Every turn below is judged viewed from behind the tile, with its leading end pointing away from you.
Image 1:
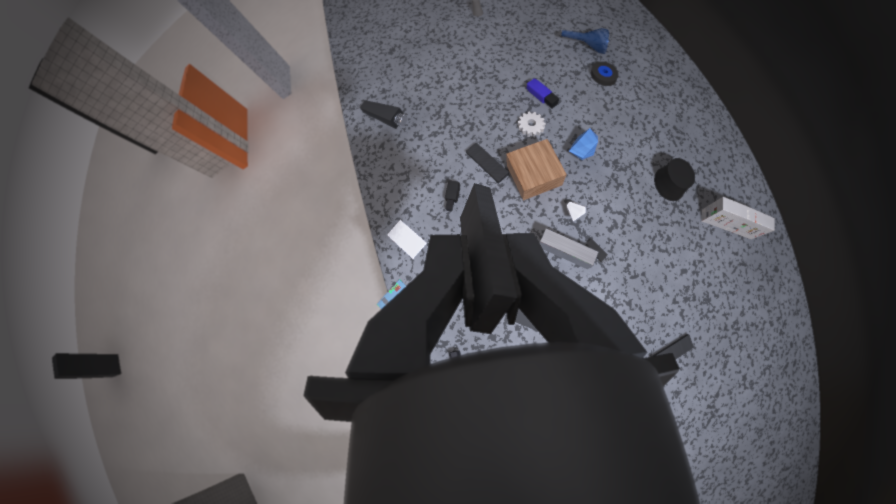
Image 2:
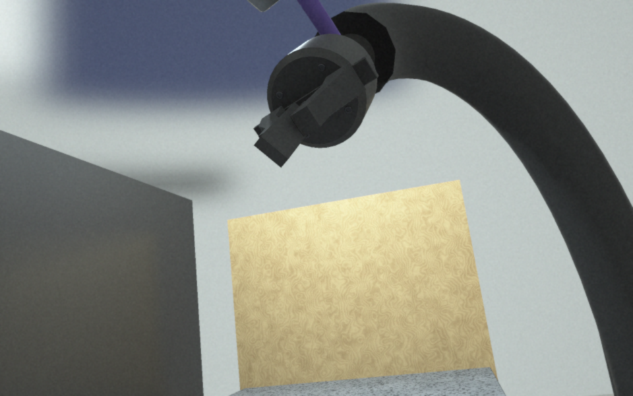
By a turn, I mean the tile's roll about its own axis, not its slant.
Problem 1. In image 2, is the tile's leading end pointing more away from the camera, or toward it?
toward
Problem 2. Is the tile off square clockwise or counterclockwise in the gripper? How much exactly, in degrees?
18° clockwise
